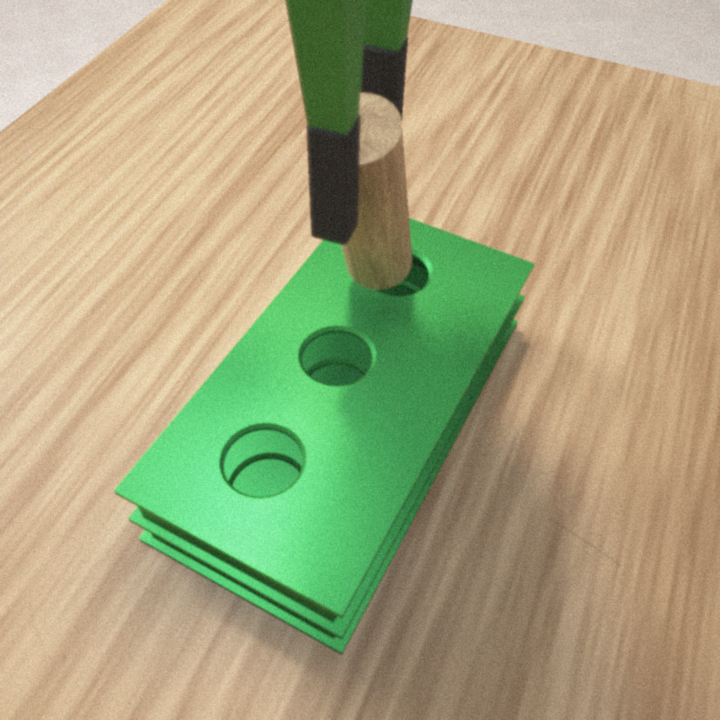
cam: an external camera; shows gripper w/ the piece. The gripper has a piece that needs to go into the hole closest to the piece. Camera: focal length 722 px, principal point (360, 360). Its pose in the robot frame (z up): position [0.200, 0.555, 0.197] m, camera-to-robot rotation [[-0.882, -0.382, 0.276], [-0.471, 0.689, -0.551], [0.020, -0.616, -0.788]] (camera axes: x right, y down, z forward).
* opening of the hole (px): (397, 270)
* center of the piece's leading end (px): (379, 260)
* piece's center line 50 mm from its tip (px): (362, 157)
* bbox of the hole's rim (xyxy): [365, 248, 429, 293]
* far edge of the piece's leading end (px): (380, 231)
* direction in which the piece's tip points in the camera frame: [0.11, 0.37, 0.92]
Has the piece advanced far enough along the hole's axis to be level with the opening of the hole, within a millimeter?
no
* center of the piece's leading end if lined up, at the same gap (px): (399, 246)
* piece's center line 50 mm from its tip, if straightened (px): (387, 116)
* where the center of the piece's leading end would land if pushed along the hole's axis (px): (377, 283)
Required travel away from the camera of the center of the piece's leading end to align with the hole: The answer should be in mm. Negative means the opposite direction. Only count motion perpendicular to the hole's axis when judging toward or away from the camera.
7
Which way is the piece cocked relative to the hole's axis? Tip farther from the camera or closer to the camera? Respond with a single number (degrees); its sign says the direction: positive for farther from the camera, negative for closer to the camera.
16.6
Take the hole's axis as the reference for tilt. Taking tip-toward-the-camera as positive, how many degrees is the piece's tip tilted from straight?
-16.6 degrees
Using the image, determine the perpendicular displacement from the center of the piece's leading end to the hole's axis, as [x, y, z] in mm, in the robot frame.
[-2.8, -8.4, 0.0]
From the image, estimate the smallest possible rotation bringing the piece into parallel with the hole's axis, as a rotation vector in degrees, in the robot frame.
[18, 1, 0]
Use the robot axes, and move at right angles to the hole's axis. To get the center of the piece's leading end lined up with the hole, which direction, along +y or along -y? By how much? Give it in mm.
-y, 8 mm
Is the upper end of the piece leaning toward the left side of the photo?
Yes
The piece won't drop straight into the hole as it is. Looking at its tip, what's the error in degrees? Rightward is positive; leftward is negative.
+6.0°
